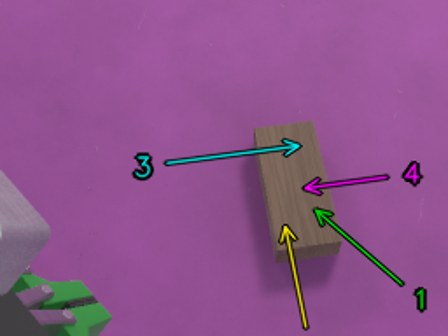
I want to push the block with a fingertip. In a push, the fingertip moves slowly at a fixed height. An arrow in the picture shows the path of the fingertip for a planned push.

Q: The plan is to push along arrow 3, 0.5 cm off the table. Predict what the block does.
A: It slides, and turns clockwise by about 40° (seen from above).
